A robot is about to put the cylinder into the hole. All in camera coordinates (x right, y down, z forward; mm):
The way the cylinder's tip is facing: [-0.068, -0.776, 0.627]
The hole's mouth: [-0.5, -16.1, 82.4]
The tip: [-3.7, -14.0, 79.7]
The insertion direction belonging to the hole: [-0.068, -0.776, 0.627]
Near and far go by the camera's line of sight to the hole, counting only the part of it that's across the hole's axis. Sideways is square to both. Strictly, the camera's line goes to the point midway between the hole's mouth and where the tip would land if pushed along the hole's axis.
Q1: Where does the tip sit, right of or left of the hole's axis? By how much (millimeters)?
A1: 3.3 mm left
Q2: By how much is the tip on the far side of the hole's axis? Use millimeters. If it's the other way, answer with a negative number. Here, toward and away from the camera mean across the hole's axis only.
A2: -1.0
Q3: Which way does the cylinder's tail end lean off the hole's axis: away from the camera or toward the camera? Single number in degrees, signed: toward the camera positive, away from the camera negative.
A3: 0
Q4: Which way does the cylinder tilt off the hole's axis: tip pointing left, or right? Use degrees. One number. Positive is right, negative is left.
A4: 0
